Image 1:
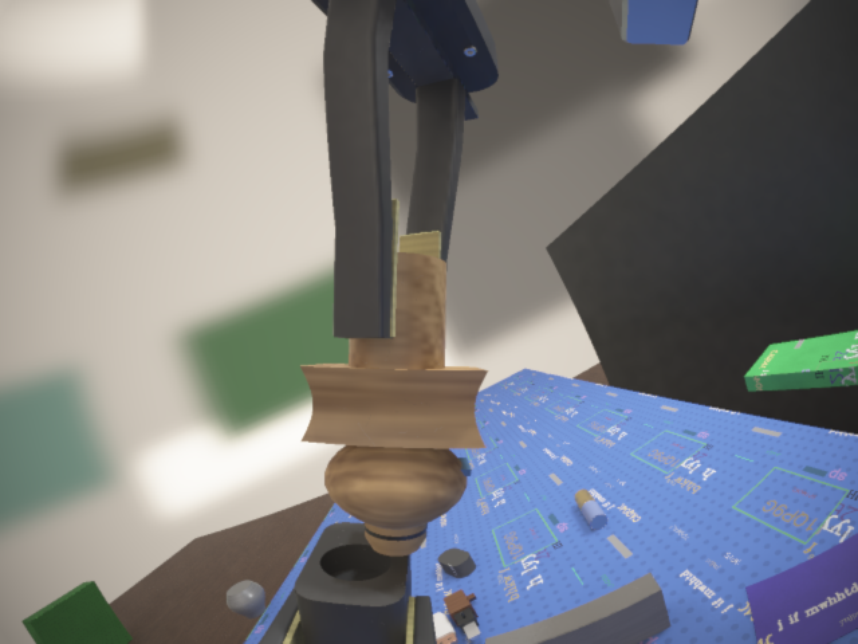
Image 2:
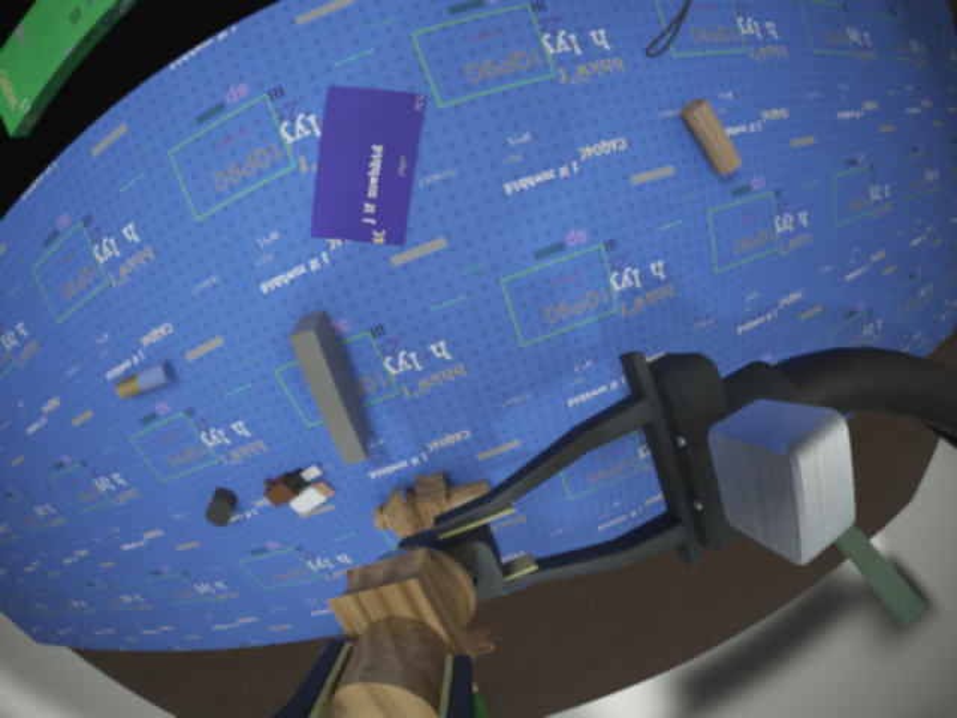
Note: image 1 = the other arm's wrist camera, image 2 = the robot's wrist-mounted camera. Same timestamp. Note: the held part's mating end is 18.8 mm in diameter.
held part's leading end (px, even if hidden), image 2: (426, 568)
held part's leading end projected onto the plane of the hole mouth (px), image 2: (427, 564)
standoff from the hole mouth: 3.1 mm
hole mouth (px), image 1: (355, 561)
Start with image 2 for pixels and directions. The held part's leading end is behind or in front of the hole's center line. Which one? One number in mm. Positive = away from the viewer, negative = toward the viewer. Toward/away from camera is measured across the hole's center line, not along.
-7.0
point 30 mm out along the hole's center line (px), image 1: (349, 470)
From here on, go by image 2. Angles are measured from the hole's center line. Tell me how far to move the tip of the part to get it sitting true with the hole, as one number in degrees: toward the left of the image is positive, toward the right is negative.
2.2°
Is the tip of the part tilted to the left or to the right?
The tip is tilted to the right.
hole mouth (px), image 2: (451, 581)
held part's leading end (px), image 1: (395, 544)
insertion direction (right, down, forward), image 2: [-0.02, -0.02, 1.00]
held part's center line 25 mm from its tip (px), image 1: (395, 469)
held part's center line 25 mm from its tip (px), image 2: (418, 600)
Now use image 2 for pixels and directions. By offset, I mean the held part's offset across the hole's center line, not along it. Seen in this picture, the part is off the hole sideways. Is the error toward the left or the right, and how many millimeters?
Toward the left, 11.1 mm
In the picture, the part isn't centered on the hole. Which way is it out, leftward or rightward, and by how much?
Leftward, 11.1 mm
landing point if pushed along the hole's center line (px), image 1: (396, 552)
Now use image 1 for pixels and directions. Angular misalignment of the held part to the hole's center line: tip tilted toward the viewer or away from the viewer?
toward
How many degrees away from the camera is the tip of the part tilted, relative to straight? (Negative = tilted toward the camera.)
-1.8°
